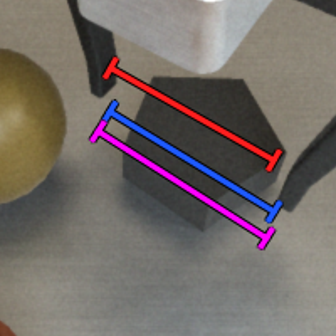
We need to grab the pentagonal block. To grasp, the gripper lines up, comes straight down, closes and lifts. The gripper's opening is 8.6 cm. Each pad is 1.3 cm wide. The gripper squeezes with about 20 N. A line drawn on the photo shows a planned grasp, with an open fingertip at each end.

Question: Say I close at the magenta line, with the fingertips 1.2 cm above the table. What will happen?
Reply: It's held firmly, and lifts cleanly.
